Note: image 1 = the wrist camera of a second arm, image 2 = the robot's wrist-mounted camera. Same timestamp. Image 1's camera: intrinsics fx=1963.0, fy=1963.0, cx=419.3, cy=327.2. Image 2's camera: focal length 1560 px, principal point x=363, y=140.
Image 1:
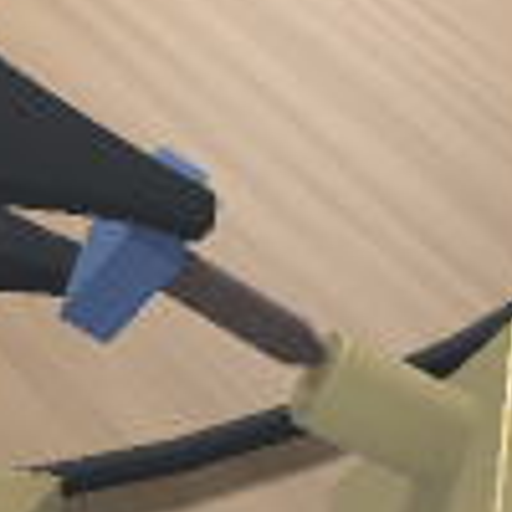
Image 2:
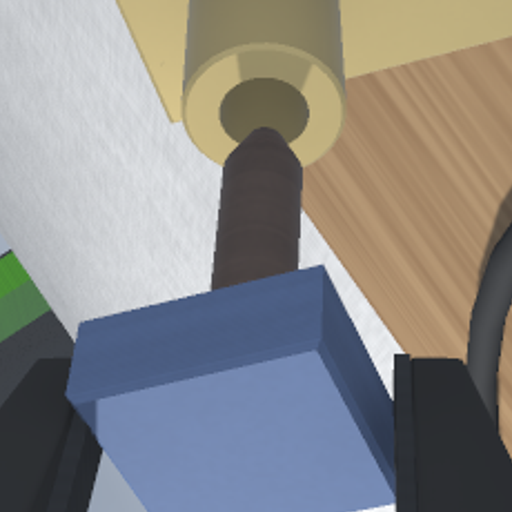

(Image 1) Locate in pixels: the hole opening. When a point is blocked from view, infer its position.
x=315, y=375
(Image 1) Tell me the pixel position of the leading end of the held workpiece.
x=319, y=357
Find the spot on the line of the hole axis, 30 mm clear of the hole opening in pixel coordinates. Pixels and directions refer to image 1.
x=112, y=273
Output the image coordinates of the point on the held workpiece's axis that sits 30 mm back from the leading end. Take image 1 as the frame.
x=126, y=240
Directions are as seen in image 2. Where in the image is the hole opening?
x=264, y=114
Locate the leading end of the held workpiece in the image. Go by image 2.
x=265, y=140
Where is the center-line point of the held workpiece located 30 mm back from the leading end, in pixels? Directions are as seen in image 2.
x=243, y=423
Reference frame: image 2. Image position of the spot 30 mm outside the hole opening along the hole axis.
x=263, y=379
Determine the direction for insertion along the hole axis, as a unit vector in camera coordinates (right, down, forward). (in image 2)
[-0.05, -0.61, 0.79]
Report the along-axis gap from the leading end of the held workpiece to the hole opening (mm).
0.3 mm
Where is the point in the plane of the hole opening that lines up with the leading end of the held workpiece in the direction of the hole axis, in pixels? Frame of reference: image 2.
x=265, y=138
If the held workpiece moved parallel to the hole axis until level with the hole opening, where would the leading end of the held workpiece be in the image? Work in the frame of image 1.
x=321, y=358
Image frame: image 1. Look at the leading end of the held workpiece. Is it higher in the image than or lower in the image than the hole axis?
Higher
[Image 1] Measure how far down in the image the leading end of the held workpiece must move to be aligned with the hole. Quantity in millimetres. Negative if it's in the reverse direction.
2.3
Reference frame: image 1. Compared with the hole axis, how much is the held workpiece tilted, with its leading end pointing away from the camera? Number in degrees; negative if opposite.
1
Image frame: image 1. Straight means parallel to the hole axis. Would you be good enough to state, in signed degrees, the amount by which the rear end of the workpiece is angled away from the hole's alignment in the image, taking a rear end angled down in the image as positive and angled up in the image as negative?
-4°
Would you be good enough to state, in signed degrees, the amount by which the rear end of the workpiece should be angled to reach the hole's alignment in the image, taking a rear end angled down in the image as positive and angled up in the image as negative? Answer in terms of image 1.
+4°
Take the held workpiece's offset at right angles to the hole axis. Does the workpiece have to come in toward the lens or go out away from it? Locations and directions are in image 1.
in
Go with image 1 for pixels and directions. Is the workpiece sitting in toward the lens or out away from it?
out
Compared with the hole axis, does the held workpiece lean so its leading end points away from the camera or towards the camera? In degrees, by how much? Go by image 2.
Towards, 3°
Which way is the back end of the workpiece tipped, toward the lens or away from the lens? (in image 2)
Away from the lens
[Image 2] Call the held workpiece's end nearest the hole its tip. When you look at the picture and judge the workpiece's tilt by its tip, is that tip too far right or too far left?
The tip is too far right.
